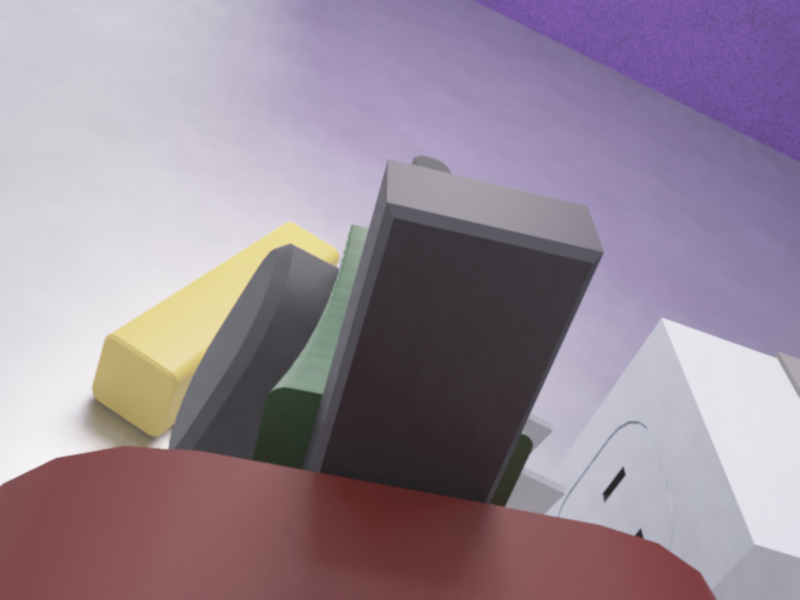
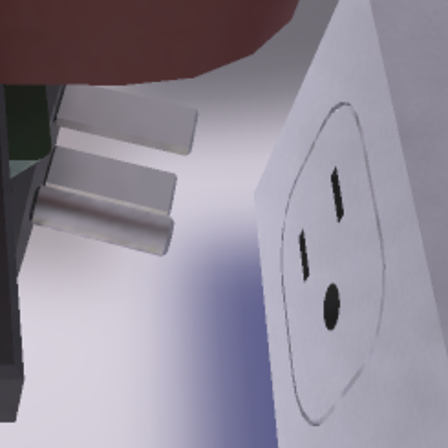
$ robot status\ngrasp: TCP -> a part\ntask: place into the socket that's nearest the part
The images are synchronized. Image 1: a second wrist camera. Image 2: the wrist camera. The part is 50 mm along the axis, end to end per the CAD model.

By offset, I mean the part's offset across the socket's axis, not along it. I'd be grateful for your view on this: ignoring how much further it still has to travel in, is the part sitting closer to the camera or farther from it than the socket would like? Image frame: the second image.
farther

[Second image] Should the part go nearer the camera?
Yes

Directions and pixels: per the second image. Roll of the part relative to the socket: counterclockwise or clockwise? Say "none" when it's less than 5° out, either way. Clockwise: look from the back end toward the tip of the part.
none

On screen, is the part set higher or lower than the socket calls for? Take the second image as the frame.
higher

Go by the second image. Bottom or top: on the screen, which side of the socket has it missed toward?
top

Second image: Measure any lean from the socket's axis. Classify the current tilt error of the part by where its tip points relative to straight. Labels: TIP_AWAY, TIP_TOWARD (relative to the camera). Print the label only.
TIP_TOWARD

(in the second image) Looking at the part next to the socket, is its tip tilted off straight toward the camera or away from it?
Its tip is tilted off toward the camera.

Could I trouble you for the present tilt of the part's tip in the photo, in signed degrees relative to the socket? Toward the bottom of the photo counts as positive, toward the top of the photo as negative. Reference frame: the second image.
+8°

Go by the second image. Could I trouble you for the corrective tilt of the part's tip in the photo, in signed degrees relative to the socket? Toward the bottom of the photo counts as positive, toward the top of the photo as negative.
-8°
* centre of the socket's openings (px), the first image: [605, 535]
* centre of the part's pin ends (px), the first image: [525, 492]
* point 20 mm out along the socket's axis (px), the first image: [490, 501]
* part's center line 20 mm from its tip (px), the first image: [411, 438]
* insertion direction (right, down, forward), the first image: [0.93, 0.31, 0.21]
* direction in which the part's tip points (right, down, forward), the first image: [0.85, 0.44, 0.29]
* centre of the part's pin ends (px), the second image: [177, 198]
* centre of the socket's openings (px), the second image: [325, 262]
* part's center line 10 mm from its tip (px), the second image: [94, 178]
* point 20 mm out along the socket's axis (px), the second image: [149, 242]
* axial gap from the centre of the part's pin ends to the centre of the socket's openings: 17.0 mm
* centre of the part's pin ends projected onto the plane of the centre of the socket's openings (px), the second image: [324, 214]
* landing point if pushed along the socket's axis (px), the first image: [625, 522]
